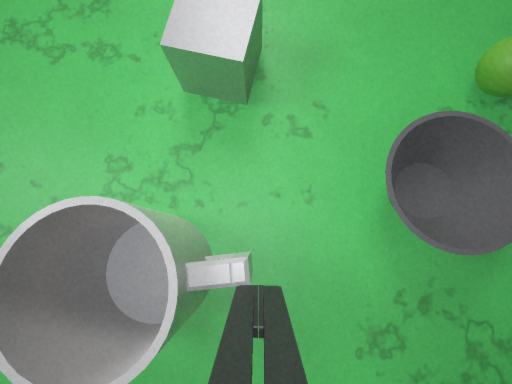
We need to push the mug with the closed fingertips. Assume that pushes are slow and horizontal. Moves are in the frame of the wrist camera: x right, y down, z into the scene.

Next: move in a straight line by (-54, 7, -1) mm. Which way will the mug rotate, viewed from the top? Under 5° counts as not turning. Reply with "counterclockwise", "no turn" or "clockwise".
clockwise

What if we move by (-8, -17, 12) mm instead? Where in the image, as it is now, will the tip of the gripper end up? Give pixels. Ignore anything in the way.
(241, 243)

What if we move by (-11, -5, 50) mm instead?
(239, 251)
